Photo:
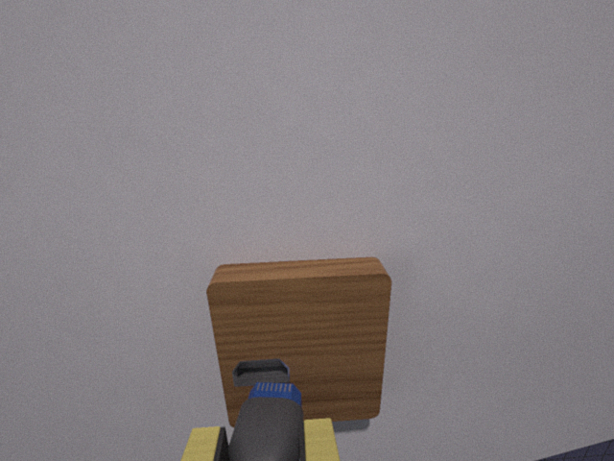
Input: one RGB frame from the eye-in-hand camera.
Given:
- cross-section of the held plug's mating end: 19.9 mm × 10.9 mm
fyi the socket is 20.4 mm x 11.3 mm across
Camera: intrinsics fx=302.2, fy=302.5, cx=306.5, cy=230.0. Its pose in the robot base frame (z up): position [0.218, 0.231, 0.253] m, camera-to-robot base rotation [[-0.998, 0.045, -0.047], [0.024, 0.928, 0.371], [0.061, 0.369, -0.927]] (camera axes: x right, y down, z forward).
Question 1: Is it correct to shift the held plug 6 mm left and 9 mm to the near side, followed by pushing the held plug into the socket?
Not yet. Swing the held plug's tail end 8° right and 3° to the far side, pivoting on its leading end. Then make that move, and slide it straight in.
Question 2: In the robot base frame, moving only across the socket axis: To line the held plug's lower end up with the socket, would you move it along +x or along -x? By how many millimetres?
+x, 5 mm
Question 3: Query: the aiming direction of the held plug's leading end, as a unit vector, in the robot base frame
[-0.13, 0.06, -0.99]
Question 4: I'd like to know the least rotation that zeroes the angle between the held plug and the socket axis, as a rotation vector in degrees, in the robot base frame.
[-4, -7, 0]
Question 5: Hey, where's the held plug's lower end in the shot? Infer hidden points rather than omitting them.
(275, 393)
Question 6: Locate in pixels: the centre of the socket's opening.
(260, 372)
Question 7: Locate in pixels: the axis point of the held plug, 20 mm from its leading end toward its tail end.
(265, 444)
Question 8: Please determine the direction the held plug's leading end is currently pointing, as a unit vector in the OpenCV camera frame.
[0.07, -0.31, 0.95]
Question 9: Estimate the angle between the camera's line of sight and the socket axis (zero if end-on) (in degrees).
47°
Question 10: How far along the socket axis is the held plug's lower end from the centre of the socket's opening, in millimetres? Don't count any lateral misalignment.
1 mm
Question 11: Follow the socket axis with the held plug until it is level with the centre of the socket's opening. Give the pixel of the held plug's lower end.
(276, 390)
